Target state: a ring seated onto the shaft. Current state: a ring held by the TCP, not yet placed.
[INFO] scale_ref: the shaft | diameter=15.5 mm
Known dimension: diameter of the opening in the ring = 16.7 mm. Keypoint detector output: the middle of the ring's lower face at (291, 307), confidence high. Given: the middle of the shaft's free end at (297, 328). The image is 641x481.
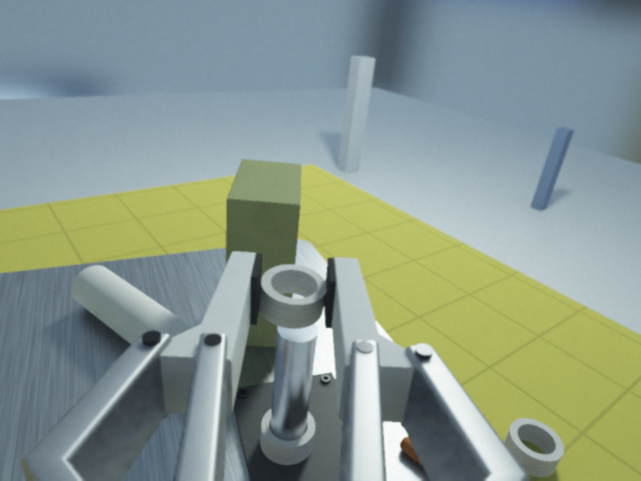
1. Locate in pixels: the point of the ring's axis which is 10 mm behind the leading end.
(294, 285)
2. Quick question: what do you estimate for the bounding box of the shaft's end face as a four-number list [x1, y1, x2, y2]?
[277, 316, 318, 342]
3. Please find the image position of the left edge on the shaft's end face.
(277, 327)
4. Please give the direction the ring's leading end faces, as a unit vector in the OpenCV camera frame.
[-0.14, 0.84, 0.52]
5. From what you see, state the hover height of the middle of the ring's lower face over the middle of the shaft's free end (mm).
11.1 mm
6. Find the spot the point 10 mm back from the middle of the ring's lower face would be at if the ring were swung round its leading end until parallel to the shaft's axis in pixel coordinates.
(293, 284)
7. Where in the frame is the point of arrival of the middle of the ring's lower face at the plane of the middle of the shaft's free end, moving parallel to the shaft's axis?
(289, 331)
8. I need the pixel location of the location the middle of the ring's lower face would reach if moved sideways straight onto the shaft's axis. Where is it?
(300, 304)
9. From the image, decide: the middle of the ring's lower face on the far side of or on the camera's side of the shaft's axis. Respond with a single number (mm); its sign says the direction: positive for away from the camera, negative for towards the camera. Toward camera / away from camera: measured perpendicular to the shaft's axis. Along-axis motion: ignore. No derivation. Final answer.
-2.1
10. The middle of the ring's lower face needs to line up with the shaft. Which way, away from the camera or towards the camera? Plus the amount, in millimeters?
away, 2.1 mm
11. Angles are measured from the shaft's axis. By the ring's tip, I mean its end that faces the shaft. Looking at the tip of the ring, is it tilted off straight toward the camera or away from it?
Away
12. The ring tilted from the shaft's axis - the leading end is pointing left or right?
left
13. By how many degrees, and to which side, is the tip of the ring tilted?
2° to the left
